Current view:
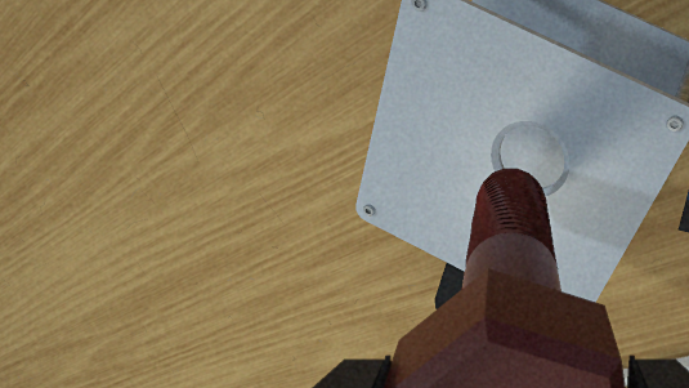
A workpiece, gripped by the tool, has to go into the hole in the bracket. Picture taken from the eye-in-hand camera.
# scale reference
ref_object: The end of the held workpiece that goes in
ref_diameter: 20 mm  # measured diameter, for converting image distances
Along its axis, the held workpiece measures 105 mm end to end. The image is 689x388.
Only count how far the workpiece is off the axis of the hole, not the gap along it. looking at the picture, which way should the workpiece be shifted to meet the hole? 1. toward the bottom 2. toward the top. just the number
2
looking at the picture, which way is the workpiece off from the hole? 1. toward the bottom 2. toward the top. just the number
1
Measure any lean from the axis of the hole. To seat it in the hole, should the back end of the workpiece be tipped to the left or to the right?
left
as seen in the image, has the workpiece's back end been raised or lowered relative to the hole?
it's been raised.
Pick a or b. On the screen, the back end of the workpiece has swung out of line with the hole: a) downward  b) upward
b
